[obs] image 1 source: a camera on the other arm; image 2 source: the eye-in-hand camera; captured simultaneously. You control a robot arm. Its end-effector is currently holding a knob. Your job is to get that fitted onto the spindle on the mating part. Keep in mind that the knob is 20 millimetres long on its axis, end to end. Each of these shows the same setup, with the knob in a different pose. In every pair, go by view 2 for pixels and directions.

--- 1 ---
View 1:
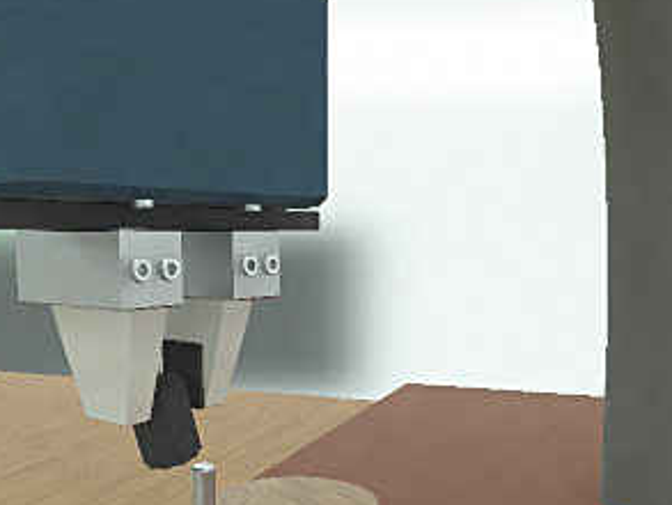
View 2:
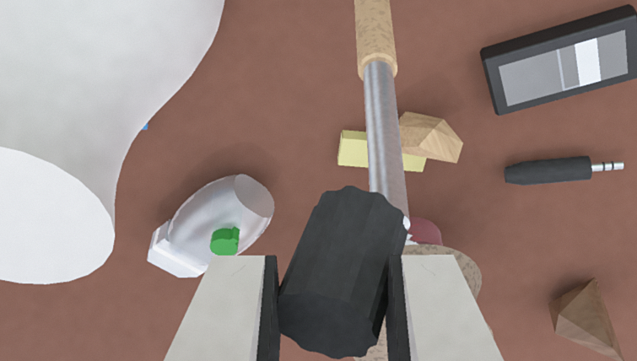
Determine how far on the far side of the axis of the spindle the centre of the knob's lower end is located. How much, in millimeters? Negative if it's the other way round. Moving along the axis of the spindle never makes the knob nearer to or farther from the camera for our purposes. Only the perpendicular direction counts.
-5.8

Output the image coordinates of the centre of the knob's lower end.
[360, 221]

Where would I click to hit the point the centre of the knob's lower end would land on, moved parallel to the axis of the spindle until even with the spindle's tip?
[359, 206]

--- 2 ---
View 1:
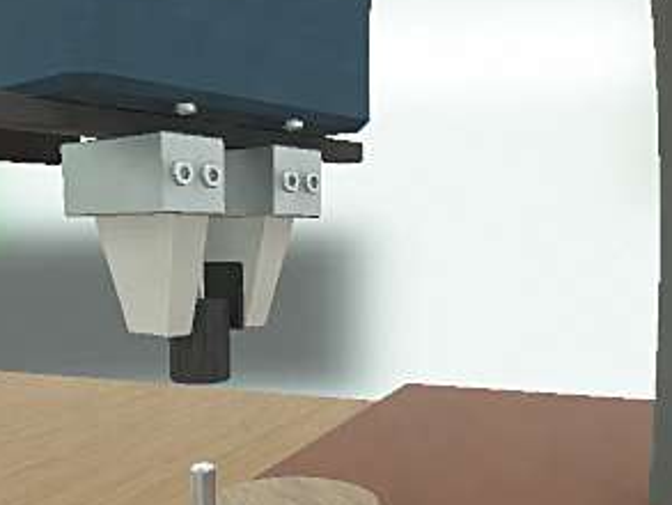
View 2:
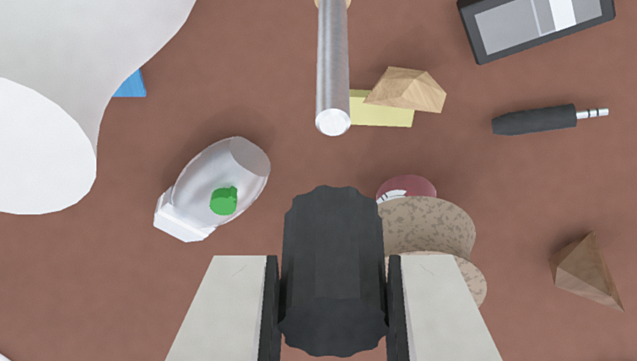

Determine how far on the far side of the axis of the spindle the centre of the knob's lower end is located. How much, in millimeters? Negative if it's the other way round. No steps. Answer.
0.0

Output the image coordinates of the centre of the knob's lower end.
[333, 218]

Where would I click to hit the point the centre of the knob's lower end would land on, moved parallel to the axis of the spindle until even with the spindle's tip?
[332, 125]

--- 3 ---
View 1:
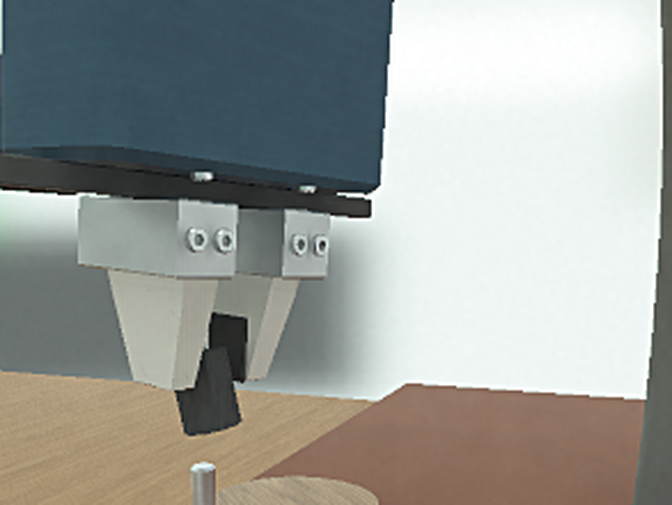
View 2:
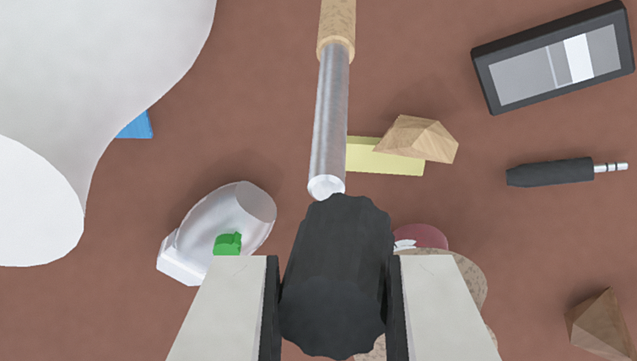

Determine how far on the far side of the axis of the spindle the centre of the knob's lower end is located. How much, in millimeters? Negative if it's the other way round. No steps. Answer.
0.0

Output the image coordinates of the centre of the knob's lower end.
[347, 232]

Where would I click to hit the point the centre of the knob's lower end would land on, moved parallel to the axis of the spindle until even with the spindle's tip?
[348, 192]

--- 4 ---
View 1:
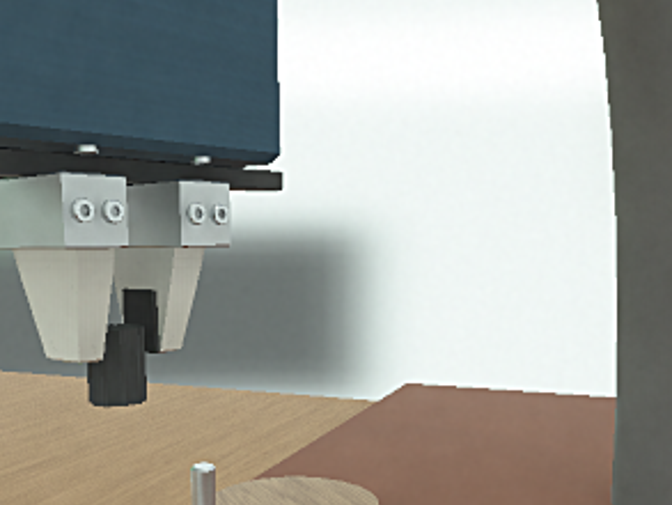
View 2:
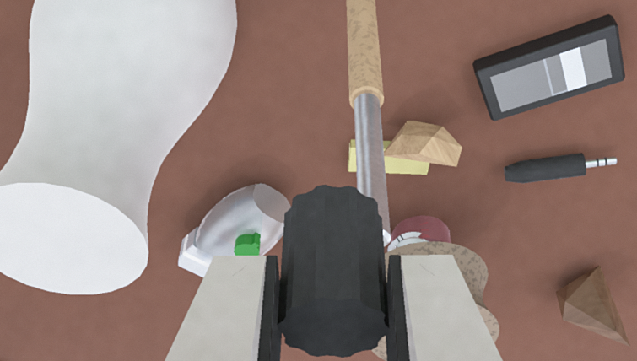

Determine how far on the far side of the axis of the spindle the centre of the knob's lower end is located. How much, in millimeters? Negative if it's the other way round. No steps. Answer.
-24.8

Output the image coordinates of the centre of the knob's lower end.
[333, 218]

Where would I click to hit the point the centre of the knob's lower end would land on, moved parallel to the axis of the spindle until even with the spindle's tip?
[333, 152]

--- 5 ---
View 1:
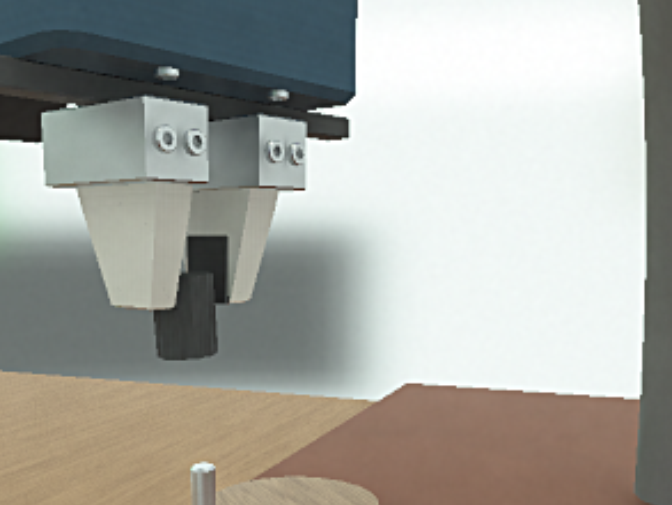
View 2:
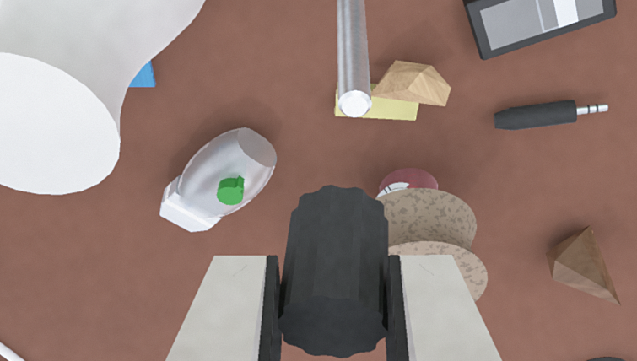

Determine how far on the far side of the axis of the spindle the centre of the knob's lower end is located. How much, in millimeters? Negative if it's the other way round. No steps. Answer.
-1.1

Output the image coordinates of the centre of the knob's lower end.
[339, 219]

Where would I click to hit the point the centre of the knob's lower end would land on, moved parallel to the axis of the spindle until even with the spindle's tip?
[338, 102]

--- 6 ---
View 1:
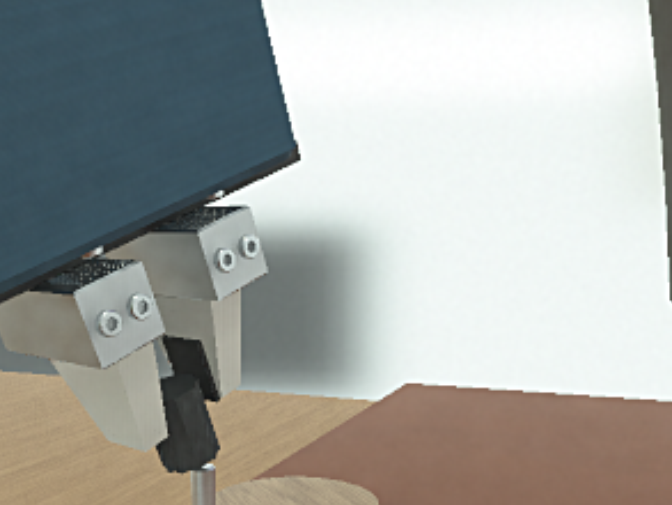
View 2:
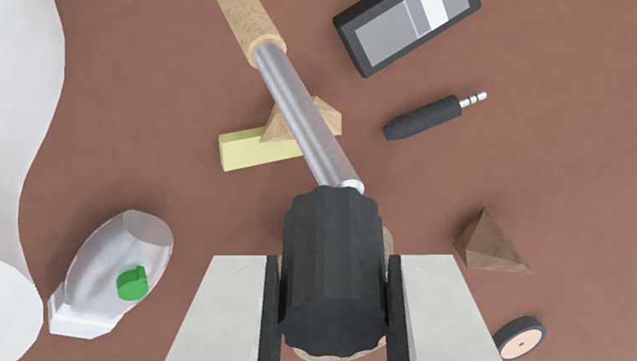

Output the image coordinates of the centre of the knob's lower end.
[333, 218]

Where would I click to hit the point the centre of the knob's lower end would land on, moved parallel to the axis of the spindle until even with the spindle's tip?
[325, 204]
